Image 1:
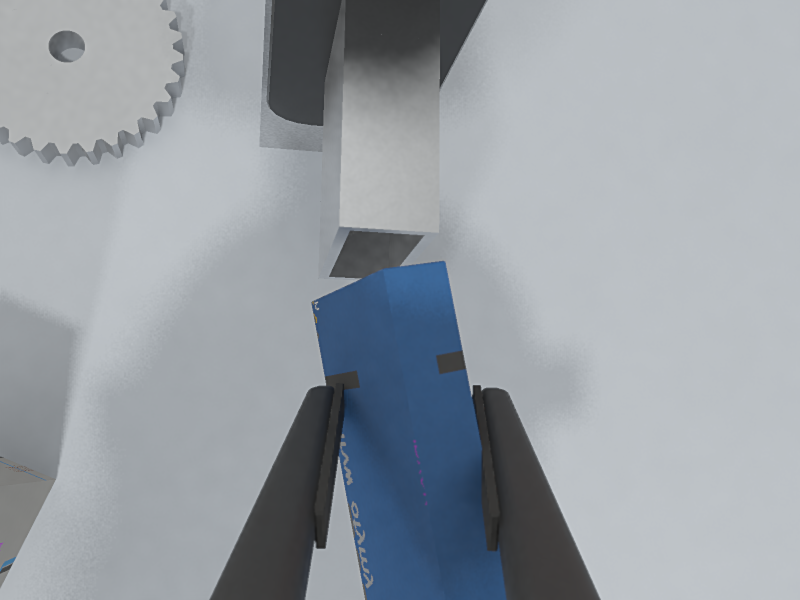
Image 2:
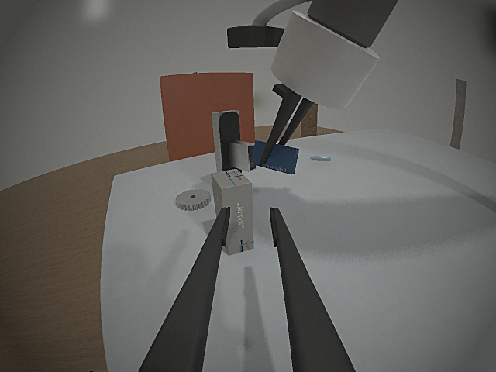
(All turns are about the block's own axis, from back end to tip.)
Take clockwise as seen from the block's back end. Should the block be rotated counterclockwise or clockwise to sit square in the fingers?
Counterclockwise
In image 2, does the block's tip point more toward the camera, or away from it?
Away
